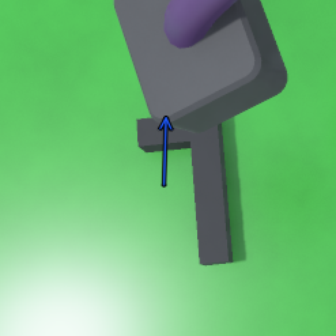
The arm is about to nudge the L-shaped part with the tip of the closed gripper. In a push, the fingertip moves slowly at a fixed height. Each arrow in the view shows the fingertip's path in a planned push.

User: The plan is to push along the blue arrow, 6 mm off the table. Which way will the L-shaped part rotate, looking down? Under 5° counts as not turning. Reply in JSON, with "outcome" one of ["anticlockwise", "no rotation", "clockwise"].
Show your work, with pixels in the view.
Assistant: The push goes from [163, 185] to [166, 117].
In the view, it goes mostly up.
The center of mass is at [199, 174].
The push's line passes left of the center of mass.
Pushing up, left of the center of mass, turns it clockwise.
Answer: {"outcome": "clockwise"}
